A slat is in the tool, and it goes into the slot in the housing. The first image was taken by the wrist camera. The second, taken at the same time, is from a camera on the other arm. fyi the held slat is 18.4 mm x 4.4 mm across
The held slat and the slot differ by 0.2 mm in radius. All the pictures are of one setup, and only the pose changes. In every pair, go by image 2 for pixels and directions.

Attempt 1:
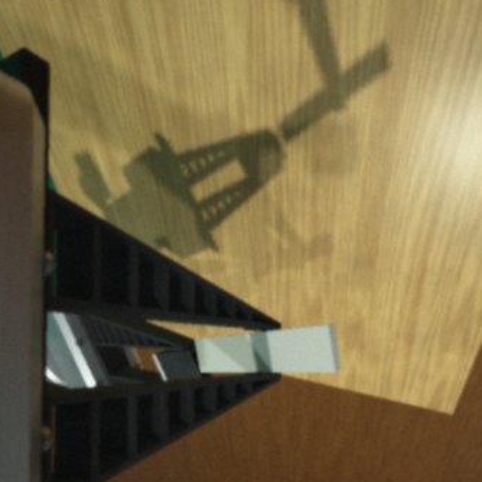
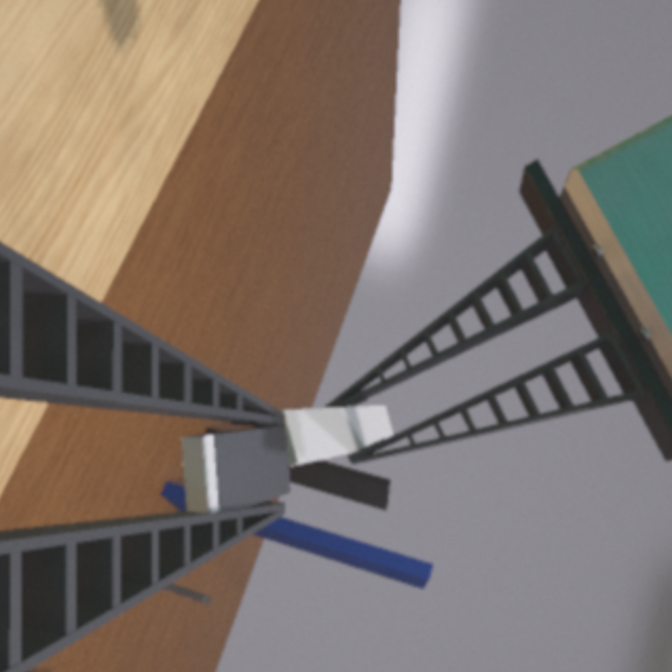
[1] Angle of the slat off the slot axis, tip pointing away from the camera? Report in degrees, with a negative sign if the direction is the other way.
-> 0

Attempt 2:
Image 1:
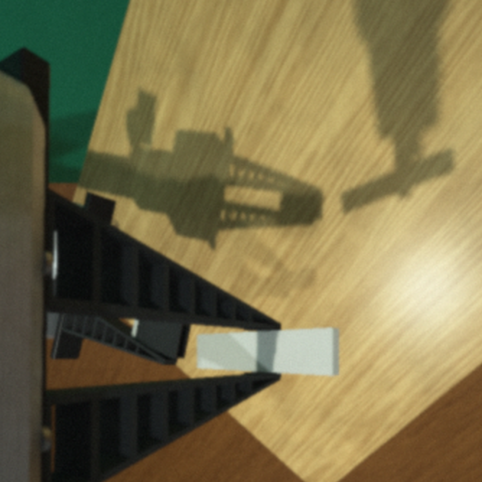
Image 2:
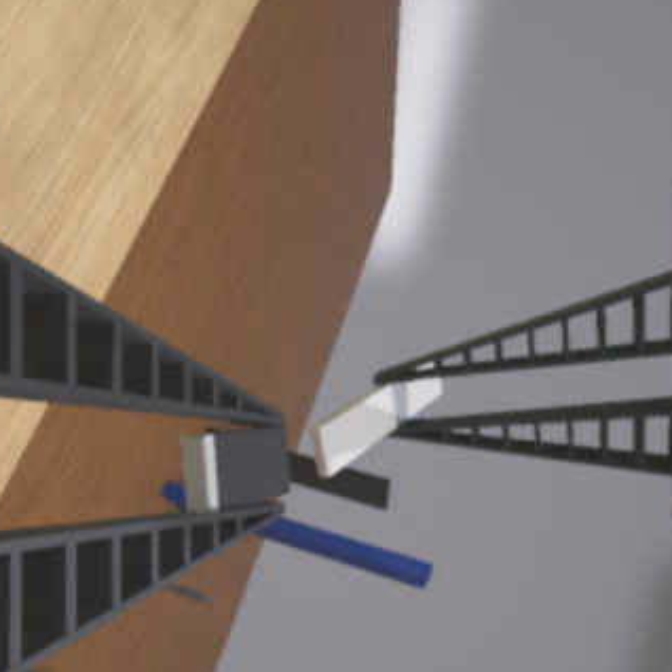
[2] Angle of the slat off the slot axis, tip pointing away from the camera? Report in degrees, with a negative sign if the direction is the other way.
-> +15

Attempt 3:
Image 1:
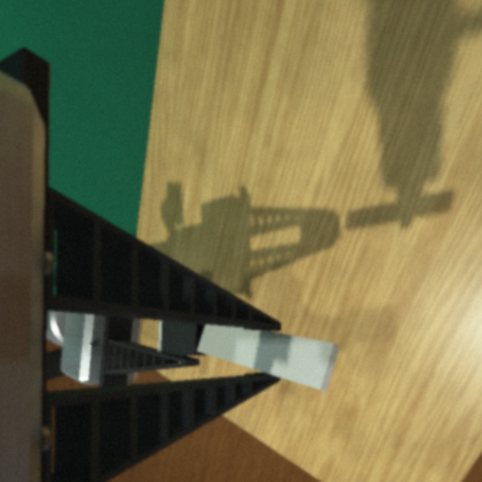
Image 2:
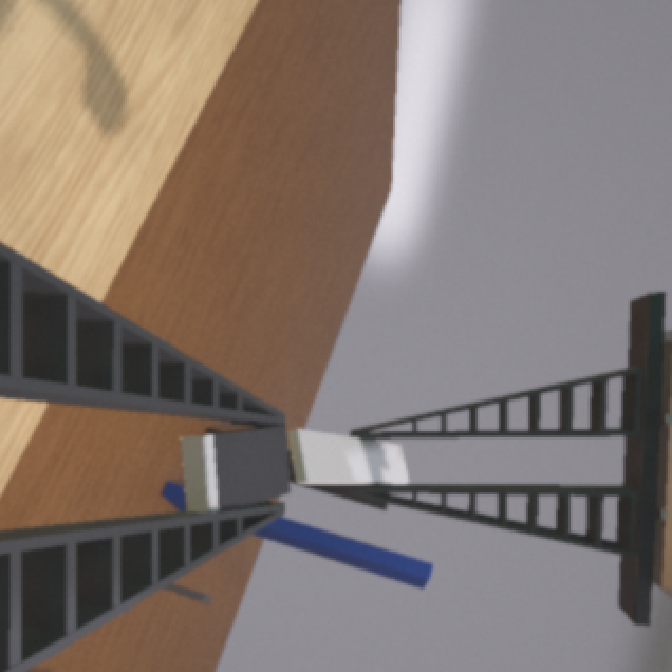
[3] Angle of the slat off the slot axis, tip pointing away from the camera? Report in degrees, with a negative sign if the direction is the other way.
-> +1
